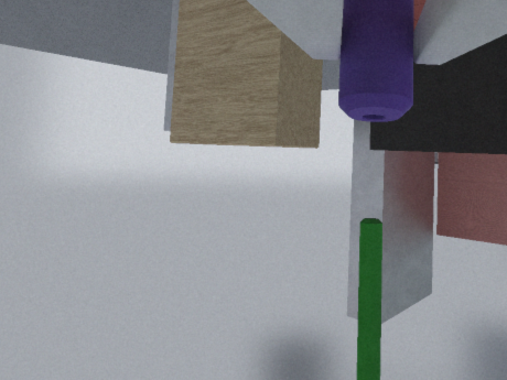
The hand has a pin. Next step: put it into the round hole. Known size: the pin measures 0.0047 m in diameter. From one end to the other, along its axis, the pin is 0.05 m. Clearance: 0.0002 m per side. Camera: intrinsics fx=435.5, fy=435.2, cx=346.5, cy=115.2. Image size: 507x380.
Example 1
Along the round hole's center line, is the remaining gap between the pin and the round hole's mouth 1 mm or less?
no
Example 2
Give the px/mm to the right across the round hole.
4.6
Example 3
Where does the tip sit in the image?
(371,218)
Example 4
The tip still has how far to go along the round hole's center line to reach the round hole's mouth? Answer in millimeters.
22 mm
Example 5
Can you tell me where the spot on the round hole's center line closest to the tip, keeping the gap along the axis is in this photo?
(371,218)
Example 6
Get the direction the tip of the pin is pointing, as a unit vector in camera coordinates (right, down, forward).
[0.03, -0.99, 0.15]
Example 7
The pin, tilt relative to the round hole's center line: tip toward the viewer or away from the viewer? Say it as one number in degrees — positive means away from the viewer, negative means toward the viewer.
-4
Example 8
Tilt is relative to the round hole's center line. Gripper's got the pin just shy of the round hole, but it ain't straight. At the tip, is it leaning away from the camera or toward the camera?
Toward
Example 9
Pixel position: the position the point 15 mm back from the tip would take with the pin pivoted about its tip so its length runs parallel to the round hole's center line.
(369,295)
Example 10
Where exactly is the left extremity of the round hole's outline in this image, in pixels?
(362,117)
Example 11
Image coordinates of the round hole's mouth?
(373,117)
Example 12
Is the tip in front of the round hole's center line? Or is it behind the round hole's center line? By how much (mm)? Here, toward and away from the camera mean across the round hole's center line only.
0 mm
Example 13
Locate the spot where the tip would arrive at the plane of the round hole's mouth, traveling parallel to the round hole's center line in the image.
(373,117)
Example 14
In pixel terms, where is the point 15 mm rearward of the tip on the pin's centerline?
(369,294)
